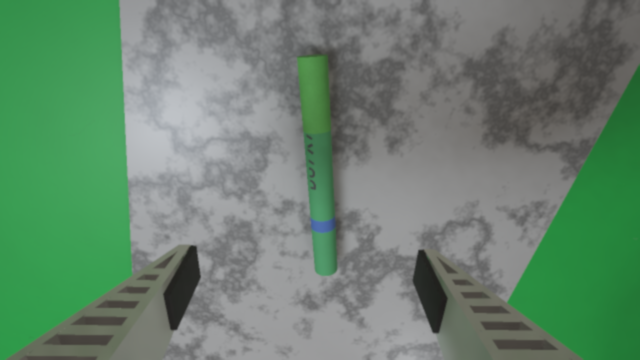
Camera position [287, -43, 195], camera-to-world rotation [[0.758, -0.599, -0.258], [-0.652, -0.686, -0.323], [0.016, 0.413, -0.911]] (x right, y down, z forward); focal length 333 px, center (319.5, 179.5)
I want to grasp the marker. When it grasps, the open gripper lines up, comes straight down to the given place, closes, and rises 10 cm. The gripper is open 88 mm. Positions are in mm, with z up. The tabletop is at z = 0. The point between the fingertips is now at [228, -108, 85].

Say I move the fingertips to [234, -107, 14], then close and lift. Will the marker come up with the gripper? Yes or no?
No

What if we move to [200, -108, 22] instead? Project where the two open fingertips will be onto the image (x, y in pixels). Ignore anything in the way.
[200, 219] and [347, 222]

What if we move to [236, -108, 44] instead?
[234, 202] and [405, 206]

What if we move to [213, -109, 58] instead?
[197, 244] and [375, 248]

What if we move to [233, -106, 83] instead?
[205, 250] and [421, 254]

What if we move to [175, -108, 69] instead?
[137, 298] and [317, 301]

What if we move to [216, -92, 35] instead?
[191, 195] and [355, 199]

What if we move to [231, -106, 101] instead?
[185, 283] and [430, 287]

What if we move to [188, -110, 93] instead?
[134, 329] and [345, 331]
